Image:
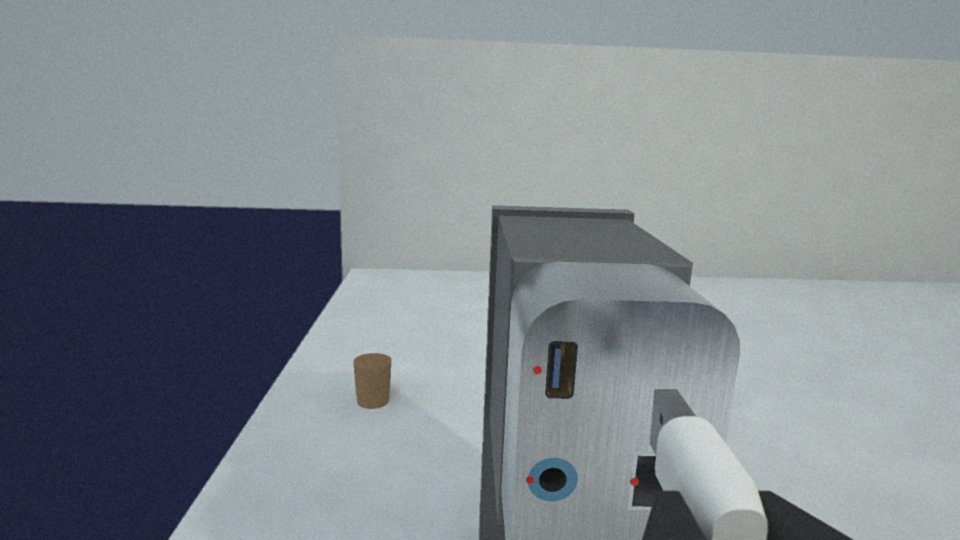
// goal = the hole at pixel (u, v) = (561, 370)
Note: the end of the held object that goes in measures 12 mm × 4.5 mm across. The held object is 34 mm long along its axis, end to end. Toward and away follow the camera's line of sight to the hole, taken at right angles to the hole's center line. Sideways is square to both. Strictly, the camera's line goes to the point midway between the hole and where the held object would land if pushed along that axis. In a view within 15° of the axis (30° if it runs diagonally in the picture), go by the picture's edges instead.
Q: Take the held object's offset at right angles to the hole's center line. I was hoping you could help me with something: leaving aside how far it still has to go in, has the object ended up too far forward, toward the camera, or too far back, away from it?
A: back
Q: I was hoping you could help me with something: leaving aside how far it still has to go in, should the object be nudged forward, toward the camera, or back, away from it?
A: forward
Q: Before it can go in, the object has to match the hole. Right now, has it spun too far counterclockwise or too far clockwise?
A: counterclockwise
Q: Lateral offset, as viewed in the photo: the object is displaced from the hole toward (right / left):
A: Right
